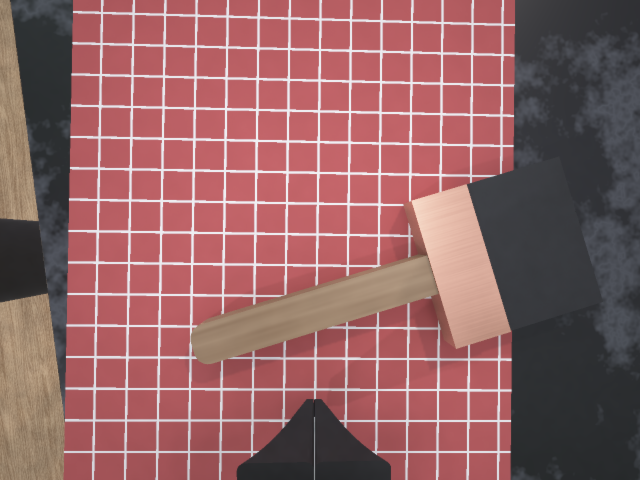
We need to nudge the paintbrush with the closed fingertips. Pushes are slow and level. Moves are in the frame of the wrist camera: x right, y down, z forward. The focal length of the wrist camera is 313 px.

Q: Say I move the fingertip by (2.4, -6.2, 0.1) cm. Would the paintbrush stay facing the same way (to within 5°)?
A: No

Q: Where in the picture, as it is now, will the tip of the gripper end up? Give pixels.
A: (364, 276)

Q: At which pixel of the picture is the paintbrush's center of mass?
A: (438, 270)

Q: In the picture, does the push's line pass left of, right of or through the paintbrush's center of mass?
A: Left of it

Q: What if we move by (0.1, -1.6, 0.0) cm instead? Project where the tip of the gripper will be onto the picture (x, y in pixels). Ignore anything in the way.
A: (315, 375)

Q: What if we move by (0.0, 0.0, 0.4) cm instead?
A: (314, 405)

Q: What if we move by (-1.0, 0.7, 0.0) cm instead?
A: (291, 426)
